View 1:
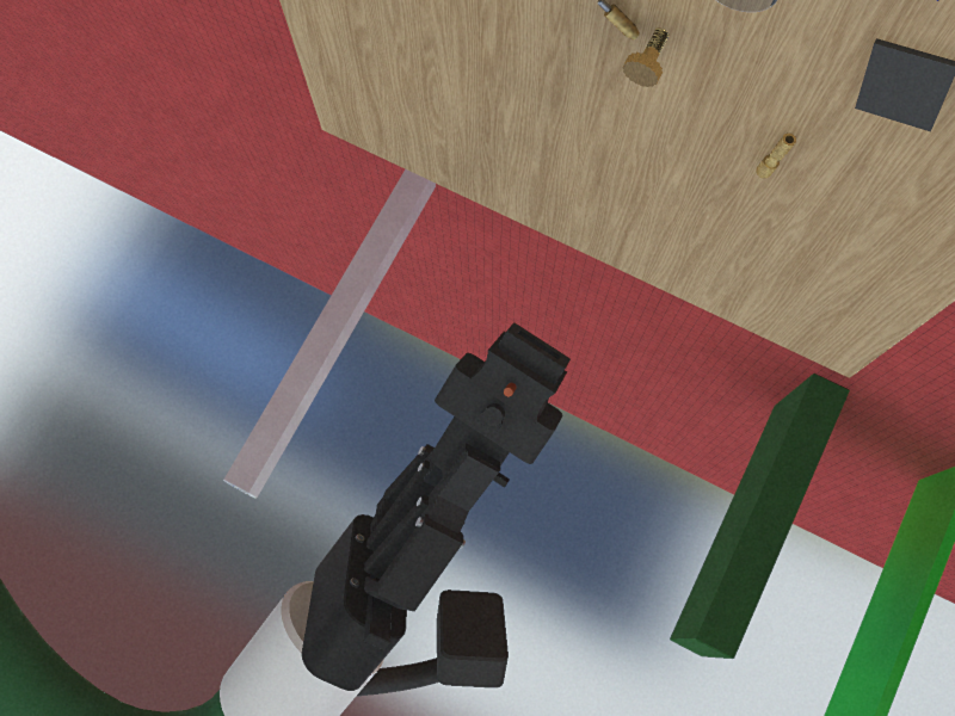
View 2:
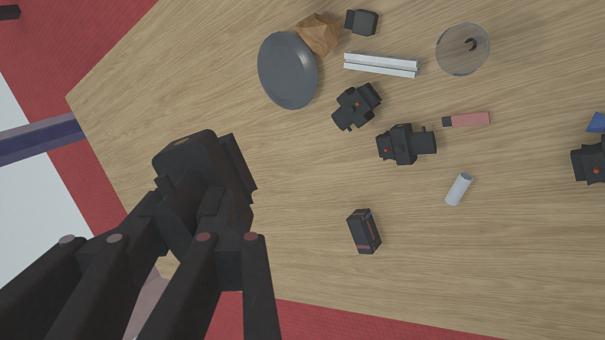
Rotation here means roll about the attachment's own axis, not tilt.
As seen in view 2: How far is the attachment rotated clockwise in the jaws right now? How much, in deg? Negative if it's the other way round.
-19

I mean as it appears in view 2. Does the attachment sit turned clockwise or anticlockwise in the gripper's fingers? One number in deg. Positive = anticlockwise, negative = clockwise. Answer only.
+19

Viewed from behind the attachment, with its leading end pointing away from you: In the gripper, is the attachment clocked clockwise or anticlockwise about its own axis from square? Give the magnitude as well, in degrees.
Anticlockwise, 19°

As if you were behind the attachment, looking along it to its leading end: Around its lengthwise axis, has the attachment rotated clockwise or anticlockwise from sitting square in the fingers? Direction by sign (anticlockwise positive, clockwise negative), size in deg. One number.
+19

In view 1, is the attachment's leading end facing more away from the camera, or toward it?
Toward
